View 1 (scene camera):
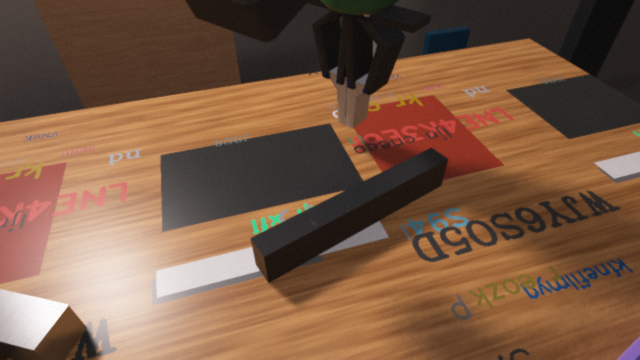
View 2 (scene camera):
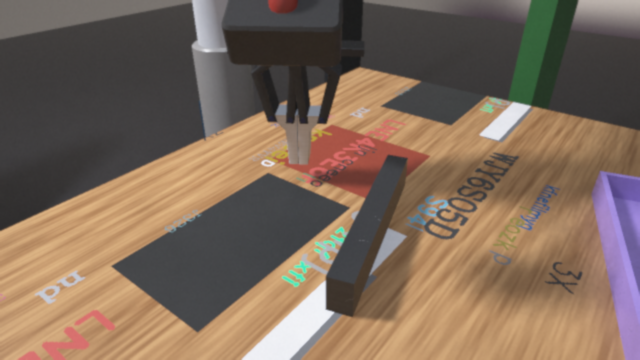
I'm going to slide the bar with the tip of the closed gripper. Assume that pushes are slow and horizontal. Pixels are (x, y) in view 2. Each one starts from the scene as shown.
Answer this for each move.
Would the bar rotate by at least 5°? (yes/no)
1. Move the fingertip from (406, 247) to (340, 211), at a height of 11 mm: yes
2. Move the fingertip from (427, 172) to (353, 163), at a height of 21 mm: yes
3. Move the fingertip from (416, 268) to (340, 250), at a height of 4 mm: yes
